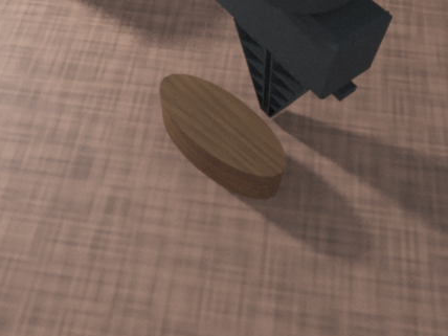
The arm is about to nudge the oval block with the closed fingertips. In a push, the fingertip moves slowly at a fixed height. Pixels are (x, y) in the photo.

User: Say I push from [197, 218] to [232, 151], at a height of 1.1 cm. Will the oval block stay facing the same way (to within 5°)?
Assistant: No
